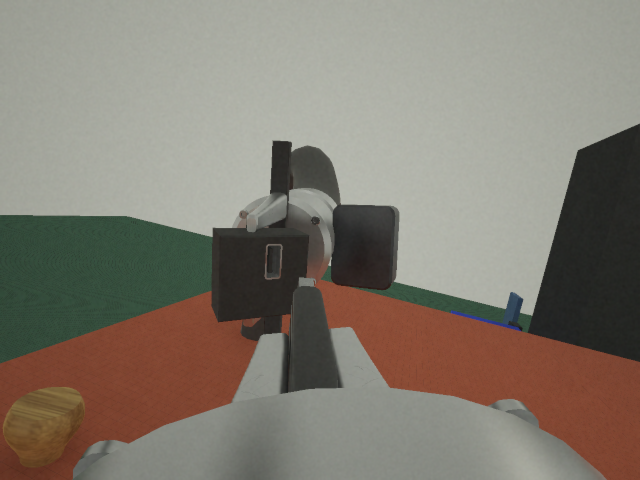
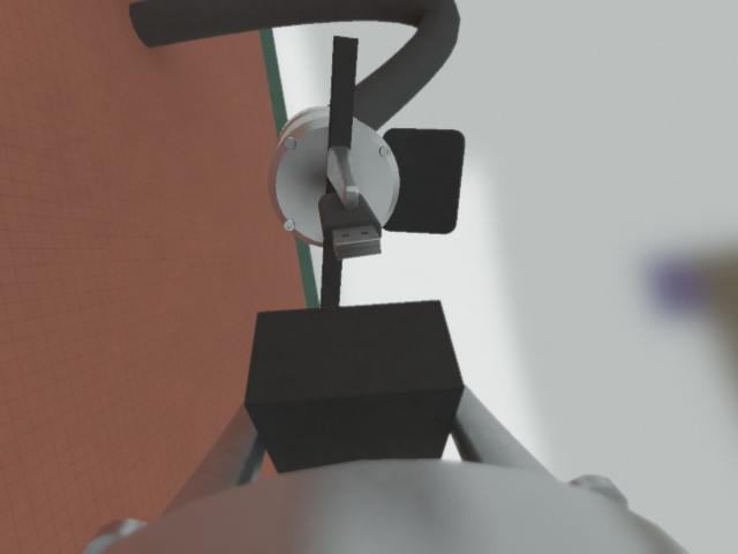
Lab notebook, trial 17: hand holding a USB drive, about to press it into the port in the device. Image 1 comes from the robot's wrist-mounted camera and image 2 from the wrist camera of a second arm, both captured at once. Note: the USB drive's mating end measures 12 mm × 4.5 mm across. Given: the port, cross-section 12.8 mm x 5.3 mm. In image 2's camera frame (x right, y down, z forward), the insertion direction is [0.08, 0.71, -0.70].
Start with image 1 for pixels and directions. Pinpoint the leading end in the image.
x=303, y=295
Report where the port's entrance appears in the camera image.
x=273, y=261
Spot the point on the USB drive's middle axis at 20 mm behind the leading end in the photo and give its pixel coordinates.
x=306, y=329
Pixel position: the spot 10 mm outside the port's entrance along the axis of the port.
x=281, y=268
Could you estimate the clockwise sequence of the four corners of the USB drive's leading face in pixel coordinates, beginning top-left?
x=298, y=276, x=313, y=278, x=308, y=313, x=294, y=312
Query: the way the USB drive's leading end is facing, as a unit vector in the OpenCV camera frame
[-0.08, -0.26, 0.96]
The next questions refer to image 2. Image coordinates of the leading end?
x=358, y=249
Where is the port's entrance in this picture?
x=383, y=347
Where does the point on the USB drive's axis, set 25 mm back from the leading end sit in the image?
x=348, y=222
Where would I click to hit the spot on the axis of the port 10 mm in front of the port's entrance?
x=378, y=310
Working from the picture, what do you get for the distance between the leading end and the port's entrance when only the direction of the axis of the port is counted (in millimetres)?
30.7
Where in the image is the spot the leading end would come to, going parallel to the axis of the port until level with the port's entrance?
x=368, y=347
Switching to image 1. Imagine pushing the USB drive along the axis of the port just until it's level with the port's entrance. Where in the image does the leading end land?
x=273, y=269
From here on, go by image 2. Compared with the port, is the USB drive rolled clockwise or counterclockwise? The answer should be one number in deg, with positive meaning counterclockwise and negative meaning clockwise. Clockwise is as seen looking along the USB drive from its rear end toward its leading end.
-2
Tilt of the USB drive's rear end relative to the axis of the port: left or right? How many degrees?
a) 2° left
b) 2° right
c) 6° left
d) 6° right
c
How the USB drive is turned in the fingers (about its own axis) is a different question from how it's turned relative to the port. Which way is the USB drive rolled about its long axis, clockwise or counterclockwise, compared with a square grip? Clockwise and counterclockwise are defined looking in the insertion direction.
Clockwise
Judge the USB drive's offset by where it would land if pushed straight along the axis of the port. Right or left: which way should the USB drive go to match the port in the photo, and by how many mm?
Right, 3.0 mm
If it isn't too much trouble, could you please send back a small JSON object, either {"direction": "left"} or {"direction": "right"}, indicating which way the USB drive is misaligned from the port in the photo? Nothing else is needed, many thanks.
{"direction": "left"}
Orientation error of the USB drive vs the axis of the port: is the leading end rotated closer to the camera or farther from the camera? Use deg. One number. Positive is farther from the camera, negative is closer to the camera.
-20
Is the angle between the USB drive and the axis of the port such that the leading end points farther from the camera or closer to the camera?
Closer
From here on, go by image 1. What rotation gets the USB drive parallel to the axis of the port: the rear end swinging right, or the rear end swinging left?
Right
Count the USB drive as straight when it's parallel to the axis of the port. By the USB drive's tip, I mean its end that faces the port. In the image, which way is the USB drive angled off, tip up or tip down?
Tip up
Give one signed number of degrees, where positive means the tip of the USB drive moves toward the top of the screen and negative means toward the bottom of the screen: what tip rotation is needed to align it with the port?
-3
